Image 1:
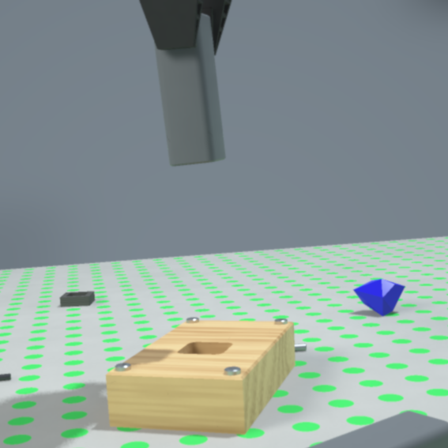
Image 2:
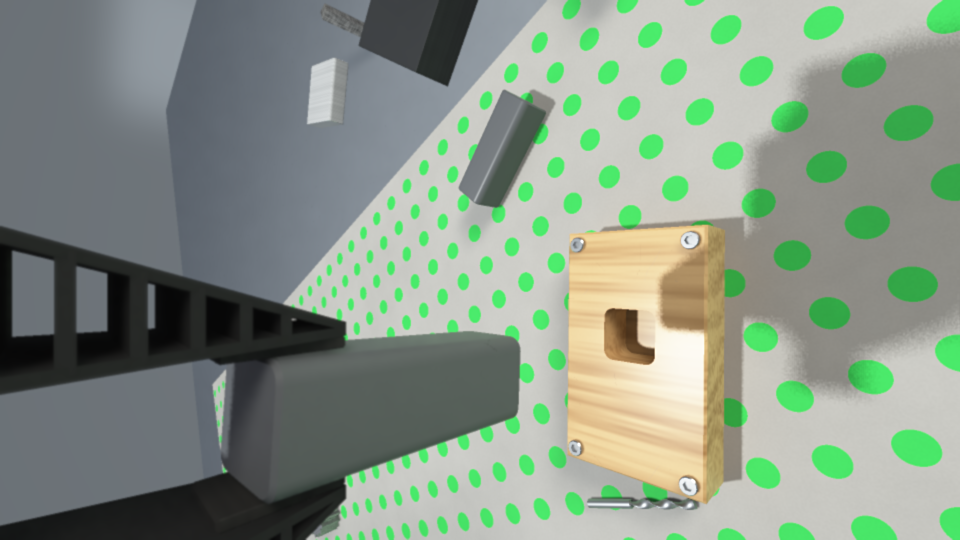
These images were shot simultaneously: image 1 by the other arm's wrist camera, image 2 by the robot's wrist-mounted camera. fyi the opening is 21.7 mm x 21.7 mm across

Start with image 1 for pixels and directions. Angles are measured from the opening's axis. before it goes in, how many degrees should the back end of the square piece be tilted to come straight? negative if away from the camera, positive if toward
-2°
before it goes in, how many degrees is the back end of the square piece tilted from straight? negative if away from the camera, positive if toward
+2°
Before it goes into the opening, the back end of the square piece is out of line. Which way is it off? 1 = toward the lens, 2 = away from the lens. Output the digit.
1
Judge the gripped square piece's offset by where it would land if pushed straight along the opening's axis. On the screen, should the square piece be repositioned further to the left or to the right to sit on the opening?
It should be repositioned further to the left.
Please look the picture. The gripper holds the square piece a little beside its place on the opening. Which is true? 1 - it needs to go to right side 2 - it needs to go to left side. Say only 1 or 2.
2
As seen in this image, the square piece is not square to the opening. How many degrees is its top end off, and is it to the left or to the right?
4 degrees, to the left
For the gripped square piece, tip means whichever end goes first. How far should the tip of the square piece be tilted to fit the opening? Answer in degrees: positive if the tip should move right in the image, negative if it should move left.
-4°
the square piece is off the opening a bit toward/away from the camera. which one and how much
away, 1.2 mm
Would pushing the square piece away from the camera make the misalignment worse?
Yes
